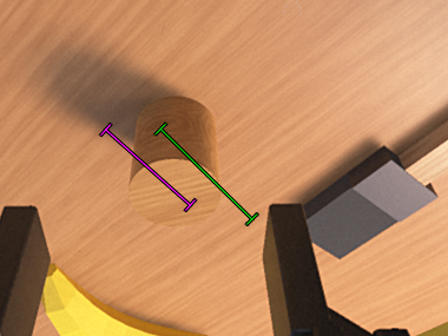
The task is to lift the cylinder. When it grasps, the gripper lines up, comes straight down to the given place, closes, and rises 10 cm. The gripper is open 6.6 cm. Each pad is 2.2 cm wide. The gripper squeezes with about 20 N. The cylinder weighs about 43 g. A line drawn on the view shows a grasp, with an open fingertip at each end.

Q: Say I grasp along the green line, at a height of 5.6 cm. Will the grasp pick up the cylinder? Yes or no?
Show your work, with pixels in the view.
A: Open fingertips: (160, 129) and (252, 219)
Way in: clear.
Between the pads: nothing. They close 0.6 cm short of it.
Answer: No
